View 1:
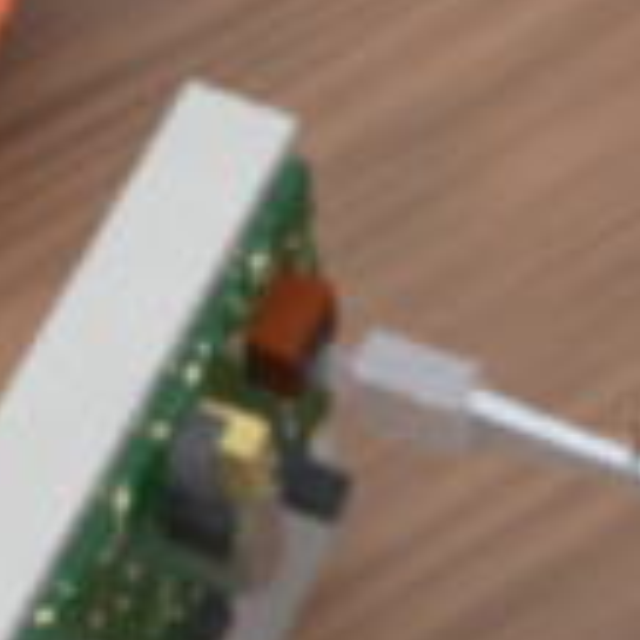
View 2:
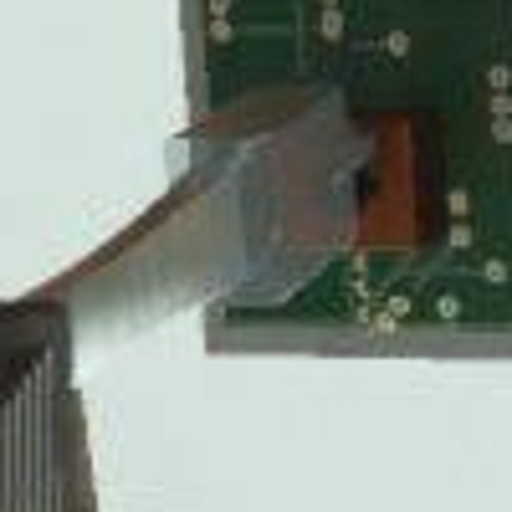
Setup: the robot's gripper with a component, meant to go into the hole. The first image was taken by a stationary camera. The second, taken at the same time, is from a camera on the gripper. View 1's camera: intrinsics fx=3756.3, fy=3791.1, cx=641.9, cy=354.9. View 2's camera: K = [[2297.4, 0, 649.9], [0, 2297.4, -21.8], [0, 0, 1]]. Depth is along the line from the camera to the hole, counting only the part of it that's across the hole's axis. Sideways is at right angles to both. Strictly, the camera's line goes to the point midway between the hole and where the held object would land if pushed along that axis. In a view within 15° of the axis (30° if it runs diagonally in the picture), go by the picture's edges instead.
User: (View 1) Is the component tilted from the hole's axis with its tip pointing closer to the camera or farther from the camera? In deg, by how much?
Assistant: farther, 6°

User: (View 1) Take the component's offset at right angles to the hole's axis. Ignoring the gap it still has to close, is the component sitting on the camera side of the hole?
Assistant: No

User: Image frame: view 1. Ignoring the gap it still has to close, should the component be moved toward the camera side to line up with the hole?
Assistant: Yes

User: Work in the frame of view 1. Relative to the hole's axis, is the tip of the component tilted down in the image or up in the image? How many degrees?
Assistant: down, 1°

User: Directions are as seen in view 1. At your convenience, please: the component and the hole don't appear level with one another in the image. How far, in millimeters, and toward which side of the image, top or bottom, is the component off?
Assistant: Toward the bottom, 1.4 mm

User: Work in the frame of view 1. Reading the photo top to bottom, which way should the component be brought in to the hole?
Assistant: Toward the top
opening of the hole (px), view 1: (318, 343)
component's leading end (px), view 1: (322, 361)
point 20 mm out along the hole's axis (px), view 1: (506, 414)
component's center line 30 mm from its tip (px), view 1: (599, 460)
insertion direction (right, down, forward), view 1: [-0.92, -0.34, 0.19]
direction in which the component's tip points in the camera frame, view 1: [-0.90, -0.31, 0.29]
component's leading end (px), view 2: (336, 142)
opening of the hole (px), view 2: (340, 187)
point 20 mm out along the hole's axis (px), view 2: (181, 256)
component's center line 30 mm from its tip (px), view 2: (103, 304)
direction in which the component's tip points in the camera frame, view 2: [0.25, -0.20, 0.95]
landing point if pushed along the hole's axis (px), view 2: (338, 141)
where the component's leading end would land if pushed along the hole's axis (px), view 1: (319, 360)
